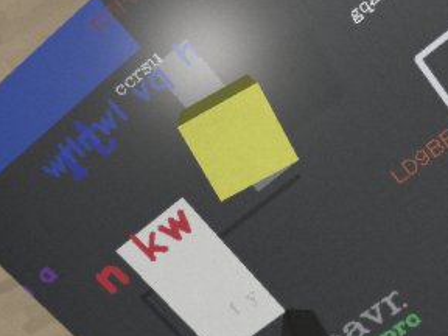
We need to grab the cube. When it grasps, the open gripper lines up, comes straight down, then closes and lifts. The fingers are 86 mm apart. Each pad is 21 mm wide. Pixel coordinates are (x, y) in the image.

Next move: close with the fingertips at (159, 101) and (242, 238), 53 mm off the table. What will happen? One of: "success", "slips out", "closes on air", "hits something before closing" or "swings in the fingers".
closes on air
